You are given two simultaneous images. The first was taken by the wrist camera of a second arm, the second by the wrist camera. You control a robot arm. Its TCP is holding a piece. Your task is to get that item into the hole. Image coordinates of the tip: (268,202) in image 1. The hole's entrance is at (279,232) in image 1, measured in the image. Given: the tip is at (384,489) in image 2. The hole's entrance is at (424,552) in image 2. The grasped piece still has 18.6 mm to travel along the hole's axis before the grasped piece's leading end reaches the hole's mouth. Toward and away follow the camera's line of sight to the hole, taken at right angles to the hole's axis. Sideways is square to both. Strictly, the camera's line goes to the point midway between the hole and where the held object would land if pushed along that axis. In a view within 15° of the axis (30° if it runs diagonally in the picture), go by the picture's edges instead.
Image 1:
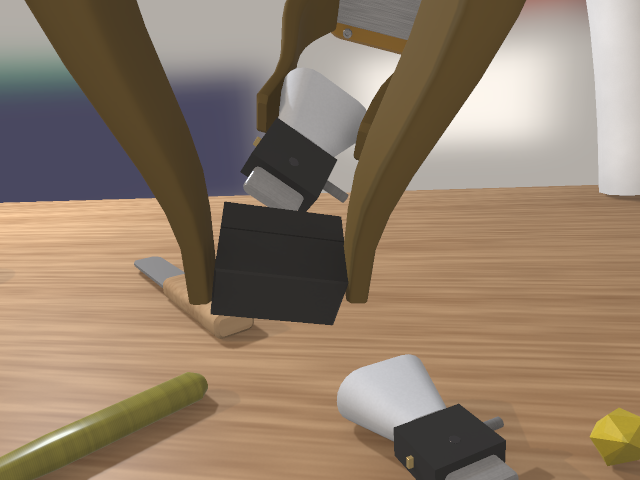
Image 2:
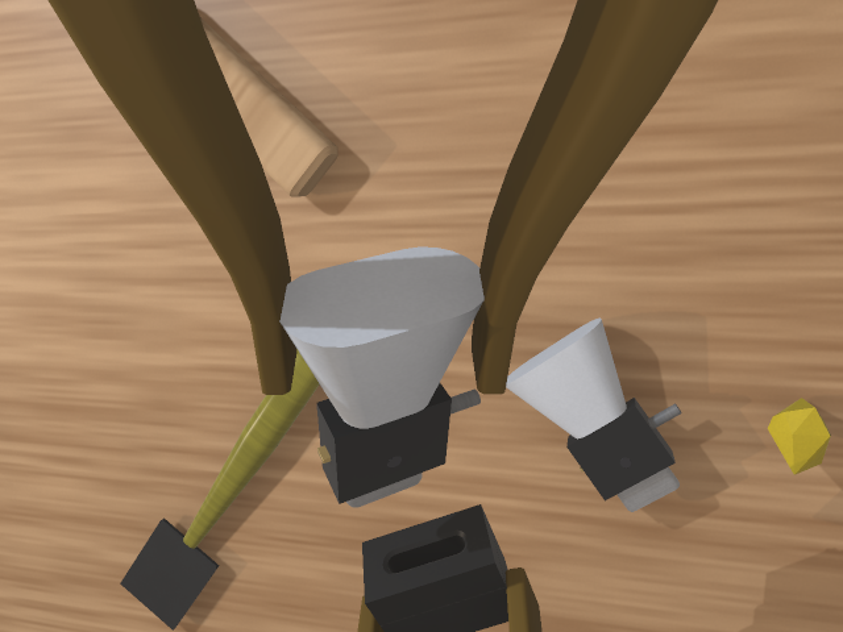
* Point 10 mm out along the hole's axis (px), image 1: (279,208)
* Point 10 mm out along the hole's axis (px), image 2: (411,526)
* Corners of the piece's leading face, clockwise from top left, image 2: (345,496), (414,469), (422,482), (351,510)
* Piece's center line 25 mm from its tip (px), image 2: (384,415)
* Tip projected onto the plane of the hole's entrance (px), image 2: (411,537)
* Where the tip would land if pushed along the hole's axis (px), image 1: (266,244)
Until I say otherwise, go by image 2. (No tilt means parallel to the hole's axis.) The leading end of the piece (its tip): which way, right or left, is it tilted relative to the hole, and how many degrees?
Left, 16.9°
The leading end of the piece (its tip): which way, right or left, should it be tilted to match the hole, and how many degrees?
Right, 16.9°
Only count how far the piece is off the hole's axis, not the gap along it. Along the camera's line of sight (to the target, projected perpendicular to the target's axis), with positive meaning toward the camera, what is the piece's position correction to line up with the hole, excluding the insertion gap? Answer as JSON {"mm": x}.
{"mm": 5.8}
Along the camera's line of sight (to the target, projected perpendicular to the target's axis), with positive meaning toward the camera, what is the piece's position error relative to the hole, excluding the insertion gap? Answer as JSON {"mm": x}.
{"mm": -5.8}
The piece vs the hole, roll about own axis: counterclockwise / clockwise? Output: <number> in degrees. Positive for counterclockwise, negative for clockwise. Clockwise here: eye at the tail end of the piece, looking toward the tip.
+18.7
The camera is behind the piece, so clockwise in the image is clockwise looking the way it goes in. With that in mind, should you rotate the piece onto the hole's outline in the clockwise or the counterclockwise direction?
Rotate it in the clockwise direction.
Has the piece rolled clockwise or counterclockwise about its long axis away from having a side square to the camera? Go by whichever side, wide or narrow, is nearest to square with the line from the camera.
Counterclockwise
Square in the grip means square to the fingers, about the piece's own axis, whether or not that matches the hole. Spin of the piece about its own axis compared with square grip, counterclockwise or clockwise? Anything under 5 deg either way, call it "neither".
Counterclockwise
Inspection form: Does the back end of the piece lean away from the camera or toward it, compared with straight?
The back end leans 13.3° toward the camera.
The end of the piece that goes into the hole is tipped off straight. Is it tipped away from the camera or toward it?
away
